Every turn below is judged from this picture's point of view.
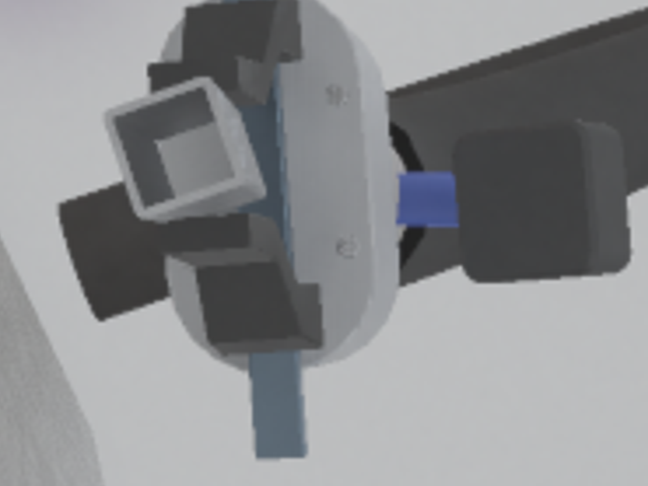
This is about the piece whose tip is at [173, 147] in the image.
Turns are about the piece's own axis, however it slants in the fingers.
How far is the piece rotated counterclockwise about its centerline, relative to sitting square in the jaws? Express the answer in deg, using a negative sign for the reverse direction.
15
